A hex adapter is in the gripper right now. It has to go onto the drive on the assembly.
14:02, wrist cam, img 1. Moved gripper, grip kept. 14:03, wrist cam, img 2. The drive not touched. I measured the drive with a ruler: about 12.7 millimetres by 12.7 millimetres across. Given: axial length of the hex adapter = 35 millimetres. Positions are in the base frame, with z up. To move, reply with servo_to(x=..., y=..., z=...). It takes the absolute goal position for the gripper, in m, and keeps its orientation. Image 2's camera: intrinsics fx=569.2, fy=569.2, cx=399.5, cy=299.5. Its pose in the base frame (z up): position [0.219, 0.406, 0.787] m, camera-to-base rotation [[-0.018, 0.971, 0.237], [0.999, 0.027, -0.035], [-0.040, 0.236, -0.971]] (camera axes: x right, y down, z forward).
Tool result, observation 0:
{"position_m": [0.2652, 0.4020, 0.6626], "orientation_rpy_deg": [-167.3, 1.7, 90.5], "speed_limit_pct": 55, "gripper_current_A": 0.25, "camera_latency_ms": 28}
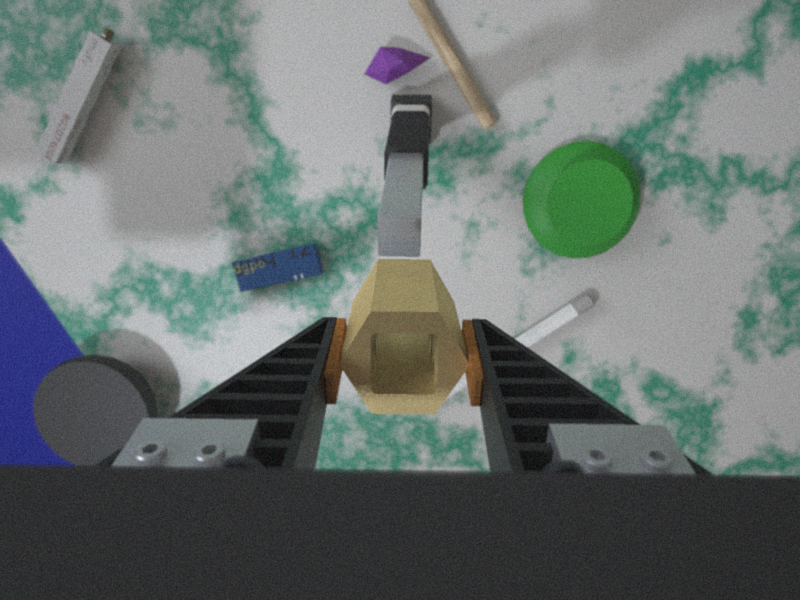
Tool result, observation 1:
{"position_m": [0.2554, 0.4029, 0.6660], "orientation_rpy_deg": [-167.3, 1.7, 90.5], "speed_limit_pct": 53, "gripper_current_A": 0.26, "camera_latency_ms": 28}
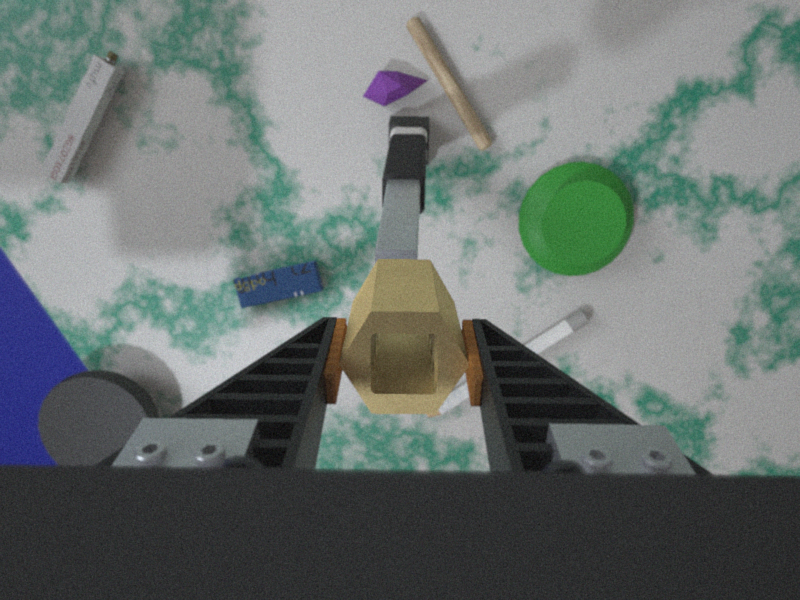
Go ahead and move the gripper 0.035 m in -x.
servo_to(x=0.2204, y=0.4029, z=0.6660)

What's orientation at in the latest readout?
[-167.3, 1.7, 90.5]

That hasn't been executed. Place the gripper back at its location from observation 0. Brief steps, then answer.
Now at [0.2554, 0.4029, 0.6660]
Move by [0.0098, -0.0009, -0.0034]
x: 0.2554 + 0.0098 = 0.2652
y: 0.4029 - 0.0009 = 0.4020
z: 0.6660 - 0.0034 = 0.6626
=> servo_to(x=0.2652, y=0.4020, z=0.6626)
